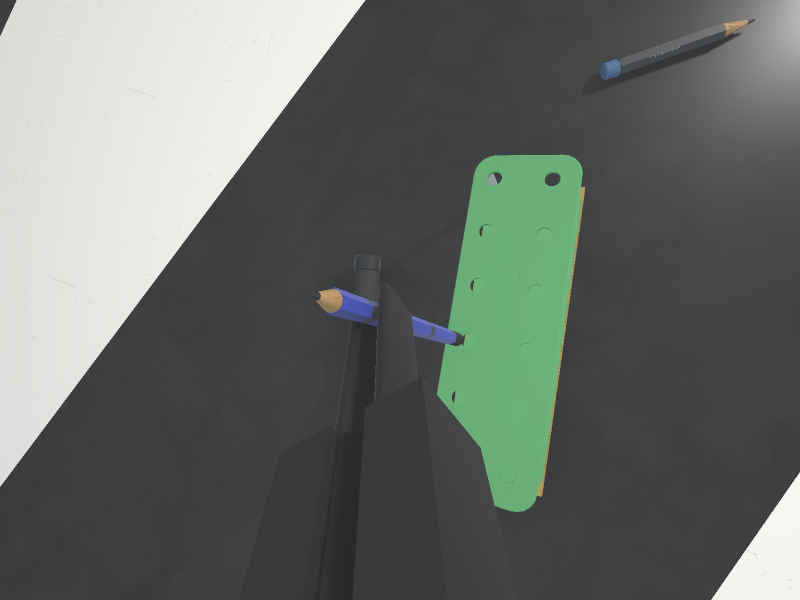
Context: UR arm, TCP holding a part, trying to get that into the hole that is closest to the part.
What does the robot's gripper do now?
Shift the part 0.37 cm right. Then guide it straight in.
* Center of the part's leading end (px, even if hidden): (456, 339)
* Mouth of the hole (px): (467, 341)
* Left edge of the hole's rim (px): (460, 341)
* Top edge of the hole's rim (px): (467, 333)
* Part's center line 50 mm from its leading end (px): (427, 330)
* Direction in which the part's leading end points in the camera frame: [0.38, 0.17, 0.91]
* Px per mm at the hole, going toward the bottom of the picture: 1.8

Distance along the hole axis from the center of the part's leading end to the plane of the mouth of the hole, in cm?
Hard to tell from nearly end-on: probably 0.60 to 3.10 cm. A side view would help.
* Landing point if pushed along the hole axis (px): (461, 340)
